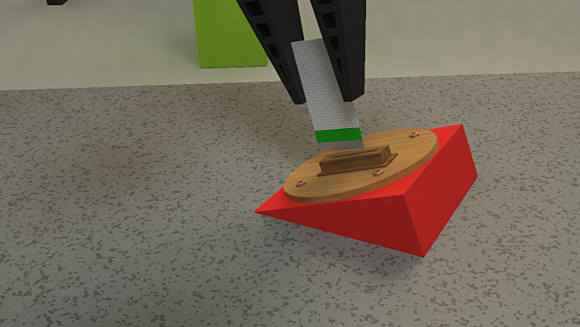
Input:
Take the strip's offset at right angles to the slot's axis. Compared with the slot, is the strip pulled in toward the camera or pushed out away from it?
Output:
Pushed out

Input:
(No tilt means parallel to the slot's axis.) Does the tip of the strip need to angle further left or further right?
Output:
Further right

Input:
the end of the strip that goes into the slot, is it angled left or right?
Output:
left

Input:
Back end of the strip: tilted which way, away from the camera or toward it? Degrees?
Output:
Toward the camera, 3°

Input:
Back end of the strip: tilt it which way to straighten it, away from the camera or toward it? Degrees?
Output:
Away from the camera, 3°

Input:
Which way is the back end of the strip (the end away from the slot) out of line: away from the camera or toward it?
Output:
Toward it

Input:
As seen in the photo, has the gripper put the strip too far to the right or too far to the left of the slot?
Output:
It has put it too far to the left.

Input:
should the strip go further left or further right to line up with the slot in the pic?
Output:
further right

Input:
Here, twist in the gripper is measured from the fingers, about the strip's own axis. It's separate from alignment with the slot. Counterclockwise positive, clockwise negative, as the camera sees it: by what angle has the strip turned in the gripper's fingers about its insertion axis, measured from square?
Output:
7°

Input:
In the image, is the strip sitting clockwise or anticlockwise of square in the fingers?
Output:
anticlockwise
